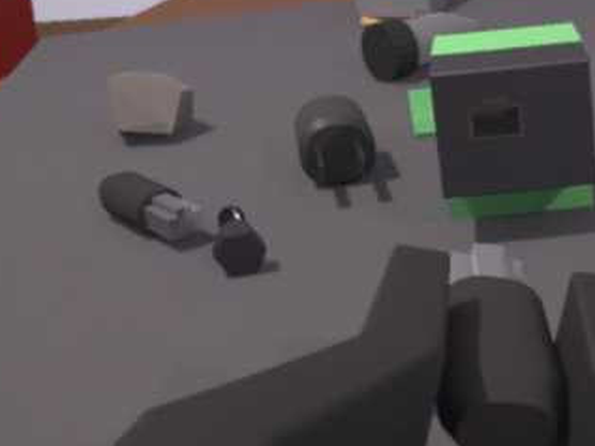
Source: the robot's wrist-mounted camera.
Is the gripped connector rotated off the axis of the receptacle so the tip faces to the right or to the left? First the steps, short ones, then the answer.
Tip at (482, 272)
30 mm back along its center line: (496, 364)
If it were straight, that would be at (484, 369)
The difference has a component of 12.1 px to the right
At about 7.39 px/mm, that's 12.1 / 7.39 = 1.6 mm
Its back end leans asin(1.6 / 30) = 3° that way, so its tip points to the left
Answer: left
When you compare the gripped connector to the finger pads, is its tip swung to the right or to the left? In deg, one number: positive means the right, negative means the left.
-3
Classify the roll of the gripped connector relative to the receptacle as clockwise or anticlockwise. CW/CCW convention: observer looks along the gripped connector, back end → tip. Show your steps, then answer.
Across its tip, its midline runs from (448, 268) to (516, 277)
Matched to the receptacle, that would run from (447, 276) to (517, 268)
So it's rolled about 16° clockwise
Answer: clockwise
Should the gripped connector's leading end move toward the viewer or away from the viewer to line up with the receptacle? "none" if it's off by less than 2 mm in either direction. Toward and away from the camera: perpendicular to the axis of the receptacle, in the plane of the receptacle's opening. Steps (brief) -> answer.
Tip at (482, 272), receptacle at (495, 122)
Gap along the axis ≈ 83.3 mm
Pushed straight in, it lands at (479, 123)
Its miss has a component of 0.4 px away from the viewer
Scale that way ≈ 3.73 px/mm
Offset = 0.4 / 3.73 = 0.1 mm
Answer: none
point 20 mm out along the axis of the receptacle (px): (497, 148)
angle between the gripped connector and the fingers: 3°
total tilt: 3°
